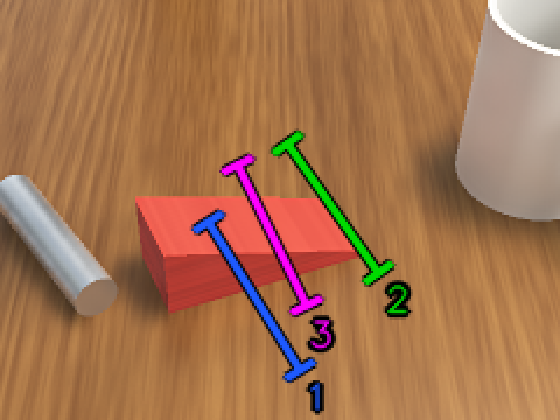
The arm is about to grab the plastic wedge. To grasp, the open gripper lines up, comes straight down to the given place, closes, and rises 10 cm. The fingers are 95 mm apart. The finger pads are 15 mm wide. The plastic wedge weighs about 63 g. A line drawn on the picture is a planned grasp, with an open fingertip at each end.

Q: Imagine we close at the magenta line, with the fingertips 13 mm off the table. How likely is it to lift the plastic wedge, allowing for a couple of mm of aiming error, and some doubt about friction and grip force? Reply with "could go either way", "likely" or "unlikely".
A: likely
